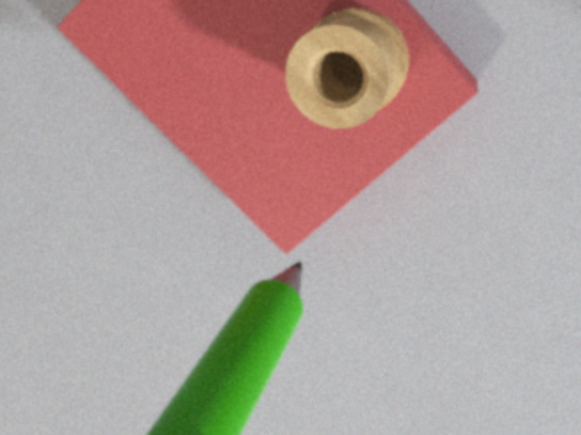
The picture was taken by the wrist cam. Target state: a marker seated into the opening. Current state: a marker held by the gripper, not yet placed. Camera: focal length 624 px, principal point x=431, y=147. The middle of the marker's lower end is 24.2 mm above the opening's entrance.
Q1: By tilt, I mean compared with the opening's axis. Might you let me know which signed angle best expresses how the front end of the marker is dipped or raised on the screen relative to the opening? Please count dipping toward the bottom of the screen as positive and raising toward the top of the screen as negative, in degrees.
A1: -2°
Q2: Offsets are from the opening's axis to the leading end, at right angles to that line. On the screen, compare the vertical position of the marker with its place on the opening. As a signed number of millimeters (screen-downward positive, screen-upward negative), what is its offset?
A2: +40 mm
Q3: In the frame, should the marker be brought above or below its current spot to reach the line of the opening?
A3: Above
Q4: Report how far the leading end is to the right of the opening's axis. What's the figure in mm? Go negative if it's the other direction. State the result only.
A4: -6
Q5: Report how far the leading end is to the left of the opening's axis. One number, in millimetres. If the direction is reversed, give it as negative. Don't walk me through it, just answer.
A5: 6
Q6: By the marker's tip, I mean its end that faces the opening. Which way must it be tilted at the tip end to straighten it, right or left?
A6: left
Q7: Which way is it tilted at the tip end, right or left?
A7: right
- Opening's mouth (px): x=336, y=78
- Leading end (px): x=299, y=263
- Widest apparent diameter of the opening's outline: 53 px
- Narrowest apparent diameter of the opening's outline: 50 px
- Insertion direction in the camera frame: [0.06, -0.29, 0.96]
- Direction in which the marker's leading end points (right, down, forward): [0.11, -0.32, 0.94]
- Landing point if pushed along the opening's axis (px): x=323, y=223
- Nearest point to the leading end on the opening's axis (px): x=313, y=97
